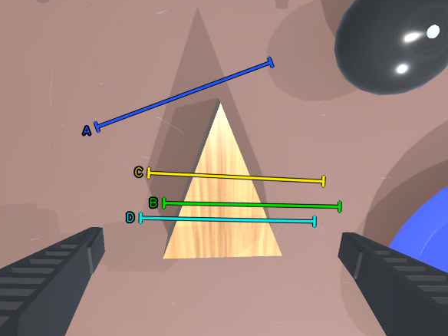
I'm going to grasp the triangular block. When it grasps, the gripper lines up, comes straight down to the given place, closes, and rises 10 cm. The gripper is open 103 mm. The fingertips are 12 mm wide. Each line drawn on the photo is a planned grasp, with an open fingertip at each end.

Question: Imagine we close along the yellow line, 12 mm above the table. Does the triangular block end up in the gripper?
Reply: Yes
